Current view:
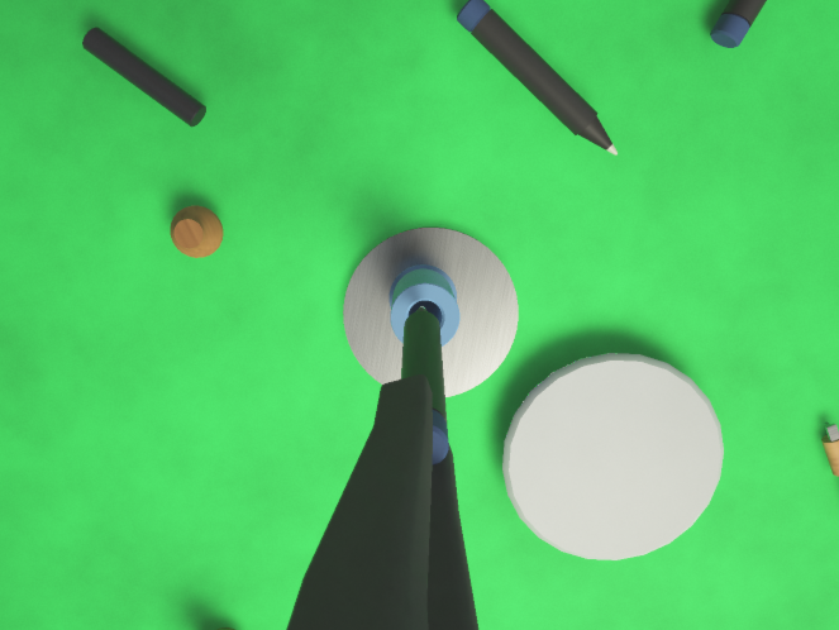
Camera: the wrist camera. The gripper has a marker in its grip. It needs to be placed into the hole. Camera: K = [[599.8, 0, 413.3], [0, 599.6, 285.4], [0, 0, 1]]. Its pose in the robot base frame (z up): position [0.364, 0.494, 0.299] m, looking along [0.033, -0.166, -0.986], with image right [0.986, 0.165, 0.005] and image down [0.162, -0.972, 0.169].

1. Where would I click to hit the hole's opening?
(425, 317)
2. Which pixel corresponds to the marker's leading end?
(421, 307)
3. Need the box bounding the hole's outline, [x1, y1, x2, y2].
[408, 300, 442, 334]
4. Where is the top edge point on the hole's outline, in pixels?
(425, 300)
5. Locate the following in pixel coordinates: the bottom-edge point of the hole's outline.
(425, 334)
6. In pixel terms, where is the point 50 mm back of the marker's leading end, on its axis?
(422, 363)
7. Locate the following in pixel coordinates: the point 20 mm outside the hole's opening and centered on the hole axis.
(426, 328)
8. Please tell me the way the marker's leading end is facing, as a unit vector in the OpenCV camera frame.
[0.01, -0.35, 0.94]
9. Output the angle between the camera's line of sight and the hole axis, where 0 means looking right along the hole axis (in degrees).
13°
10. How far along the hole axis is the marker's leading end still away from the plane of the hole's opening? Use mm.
Can't tell exactly when looking along the axis: probably 0 to 9 mm. A side view would settle it.
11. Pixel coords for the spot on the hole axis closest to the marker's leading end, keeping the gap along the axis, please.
(425, 318)
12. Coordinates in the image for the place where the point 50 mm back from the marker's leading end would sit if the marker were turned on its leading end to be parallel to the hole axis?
(424, 337)
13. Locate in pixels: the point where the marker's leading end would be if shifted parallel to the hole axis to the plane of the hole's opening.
(421, 306)
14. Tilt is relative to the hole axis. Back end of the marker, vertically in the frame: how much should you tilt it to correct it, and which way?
11°, up
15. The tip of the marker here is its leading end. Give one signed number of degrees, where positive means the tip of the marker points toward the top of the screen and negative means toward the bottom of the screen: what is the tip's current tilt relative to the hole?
11
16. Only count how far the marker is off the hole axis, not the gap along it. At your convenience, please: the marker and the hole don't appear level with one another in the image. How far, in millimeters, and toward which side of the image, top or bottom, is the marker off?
Toward the top, 5 mm
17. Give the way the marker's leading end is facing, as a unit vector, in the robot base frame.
[-0.02, 0.19, -0.98]
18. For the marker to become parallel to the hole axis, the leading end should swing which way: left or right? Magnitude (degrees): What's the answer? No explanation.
Left, 1°
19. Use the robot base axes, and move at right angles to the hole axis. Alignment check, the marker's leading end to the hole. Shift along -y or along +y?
-y
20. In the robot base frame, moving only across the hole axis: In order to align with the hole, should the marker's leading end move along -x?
No
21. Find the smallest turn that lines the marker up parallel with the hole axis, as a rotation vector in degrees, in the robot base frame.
[-11, -1, 0]
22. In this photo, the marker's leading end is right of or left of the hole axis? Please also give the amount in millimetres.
Left, 1 mm
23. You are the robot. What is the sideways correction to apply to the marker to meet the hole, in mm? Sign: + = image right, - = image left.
+1 mm
